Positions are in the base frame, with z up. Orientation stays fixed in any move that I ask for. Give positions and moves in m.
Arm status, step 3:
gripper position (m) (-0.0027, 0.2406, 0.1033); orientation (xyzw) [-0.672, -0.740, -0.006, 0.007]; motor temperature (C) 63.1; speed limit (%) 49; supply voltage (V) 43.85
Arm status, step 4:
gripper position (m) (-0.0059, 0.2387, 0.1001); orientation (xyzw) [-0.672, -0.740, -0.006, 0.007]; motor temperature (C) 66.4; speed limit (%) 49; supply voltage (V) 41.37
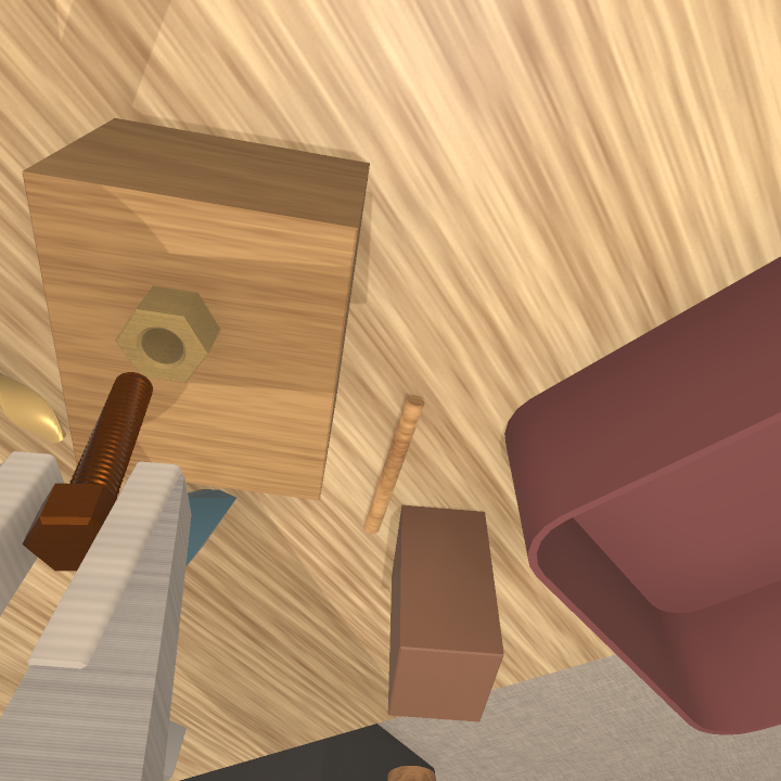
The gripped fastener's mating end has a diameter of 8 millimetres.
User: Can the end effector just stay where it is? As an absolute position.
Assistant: (-0.0059, 0.2387, 0.1001)
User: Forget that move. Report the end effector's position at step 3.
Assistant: (-0.0027, 0.2406, 0.1033)
